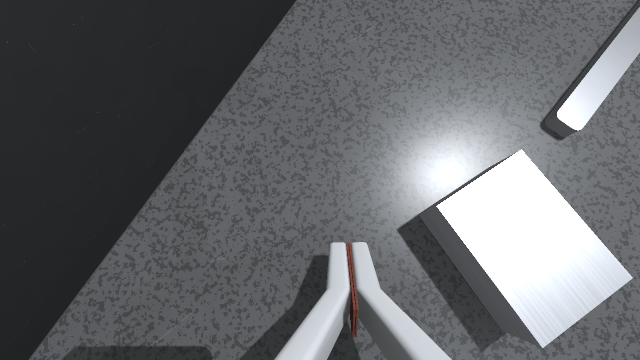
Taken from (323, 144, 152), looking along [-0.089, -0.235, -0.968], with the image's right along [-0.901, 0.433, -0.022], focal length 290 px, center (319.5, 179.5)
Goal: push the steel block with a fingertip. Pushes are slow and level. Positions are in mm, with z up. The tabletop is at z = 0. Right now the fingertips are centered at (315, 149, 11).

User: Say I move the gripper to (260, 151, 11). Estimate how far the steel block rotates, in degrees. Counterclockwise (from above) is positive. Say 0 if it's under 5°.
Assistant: -22
